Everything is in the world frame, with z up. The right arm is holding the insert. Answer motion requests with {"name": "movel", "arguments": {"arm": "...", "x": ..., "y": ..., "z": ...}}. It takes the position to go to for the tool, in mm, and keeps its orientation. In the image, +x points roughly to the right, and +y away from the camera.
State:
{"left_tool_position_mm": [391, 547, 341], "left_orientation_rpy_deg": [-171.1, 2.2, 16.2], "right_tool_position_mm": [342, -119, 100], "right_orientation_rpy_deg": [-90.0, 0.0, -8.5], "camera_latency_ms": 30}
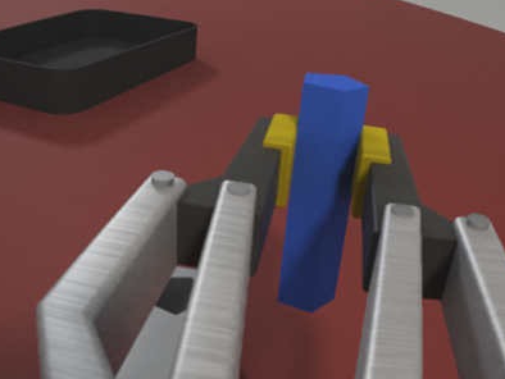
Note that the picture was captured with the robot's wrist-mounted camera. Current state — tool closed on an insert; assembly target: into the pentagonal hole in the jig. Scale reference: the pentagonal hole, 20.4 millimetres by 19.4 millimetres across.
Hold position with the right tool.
{"name": "movel", "arguments": {"arm": "right", "x": 342, "y": -119, "z": 100}}

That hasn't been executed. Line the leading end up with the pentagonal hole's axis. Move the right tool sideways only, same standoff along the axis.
{"name": "movel", "arguments": {"arm": "right", "x": 302, "y": -112, "z": 100}}
